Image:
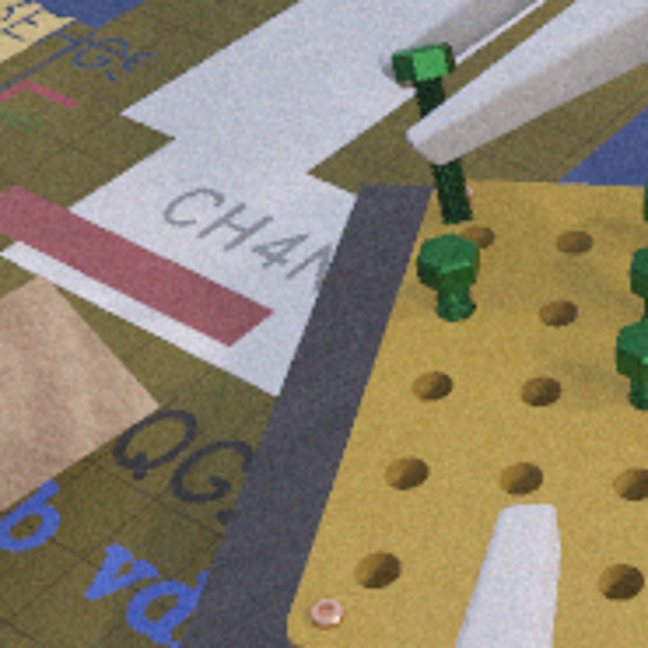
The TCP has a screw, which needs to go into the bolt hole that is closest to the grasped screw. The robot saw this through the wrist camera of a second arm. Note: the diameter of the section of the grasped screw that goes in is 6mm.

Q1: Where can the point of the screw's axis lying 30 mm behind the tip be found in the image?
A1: [421, 52]

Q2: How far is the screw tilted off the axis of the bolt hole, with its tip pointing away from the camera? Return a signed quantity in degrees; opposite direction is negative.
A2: -29

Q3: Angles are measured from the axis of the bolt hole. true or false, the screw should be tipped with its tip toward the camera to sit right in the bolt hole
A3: false

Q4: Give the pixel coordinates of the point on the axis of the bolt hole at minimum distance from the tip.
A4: [474, 221]

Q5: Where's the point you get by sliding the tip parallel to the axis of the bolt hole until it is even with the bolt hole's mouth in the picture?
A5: [461, 238]

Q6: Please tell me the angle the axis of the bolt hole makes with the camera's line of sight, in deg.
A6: 51 degrees

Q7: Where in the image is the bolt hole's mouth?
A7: [476, 238]

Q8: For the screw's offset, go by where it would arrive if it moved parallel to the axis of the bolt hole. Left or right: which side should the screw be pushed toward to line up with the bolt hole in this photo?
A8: right

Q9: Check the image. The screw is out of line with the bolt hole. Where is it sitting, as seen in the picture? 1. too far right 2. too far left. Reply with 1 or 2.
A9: 2

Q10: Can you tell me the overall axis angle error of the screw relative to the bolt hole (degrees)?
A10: 29 degrees
